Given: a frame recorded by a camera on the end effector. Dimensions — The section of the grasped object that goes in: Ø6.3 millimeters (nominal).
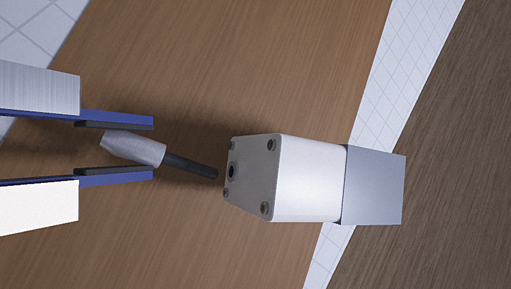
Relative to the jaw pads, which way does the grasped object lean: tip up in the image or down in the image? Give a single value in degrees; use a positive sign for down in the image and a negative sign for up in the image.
20

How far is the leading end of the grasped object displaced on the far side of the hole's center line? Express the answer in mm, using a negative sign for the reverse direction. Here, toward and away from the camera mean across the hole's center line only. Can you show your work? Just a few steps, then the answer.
Tip at (216, 175), hole at (231, 171)
Gap along the axis ≈ 8.6 mm
Pushed straight in, it lands at (230, 176)
Its miss has a component of 0.3 px toward the camera
Scale that way ≈ 0.74 px/mm
Offset = 0.3 / 0.74 = 0.4 mm
So: -0.4

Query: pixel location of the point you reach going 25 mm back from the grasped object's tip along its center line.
(171, 159)

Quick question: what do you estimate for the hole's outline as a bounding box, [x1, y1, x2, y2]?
[228, 165, 233, 177]

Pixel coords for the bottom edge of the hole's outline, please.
(230, 177)

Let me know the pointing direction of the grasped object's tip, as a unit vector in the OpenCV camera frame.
[0.82, 0.35, 0.45]

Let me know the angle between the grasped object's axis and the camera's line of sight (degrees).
69°

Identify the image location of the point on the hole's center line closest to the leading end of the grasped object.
(216, 170)

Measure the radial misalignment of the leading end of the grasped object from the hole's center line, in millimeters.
2.6 mm
